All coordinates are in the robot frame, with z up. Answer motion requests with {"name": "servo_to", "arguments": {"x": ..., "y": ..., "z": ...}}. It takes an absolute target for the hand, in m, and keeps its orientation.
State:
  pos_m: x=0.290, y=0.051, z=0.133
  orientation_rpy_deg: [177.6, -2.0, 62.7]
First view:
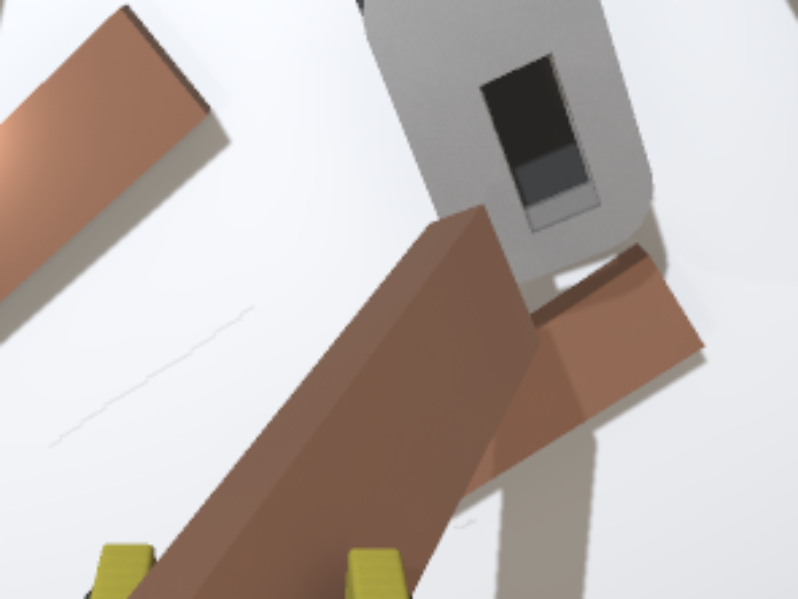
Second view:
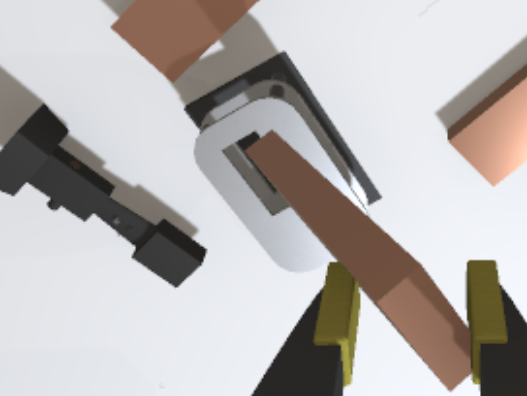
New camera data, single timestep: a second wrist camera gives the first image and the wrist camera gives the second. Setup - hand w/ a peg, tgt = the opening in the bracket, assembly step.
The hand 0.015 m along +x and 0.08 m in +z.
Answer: {"name": "servo_to", "arguments": {"x": 0.305, "y": 0.051, "z": 0.213}}
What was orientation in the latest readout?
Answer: [177.6, -2.0, 62.7]
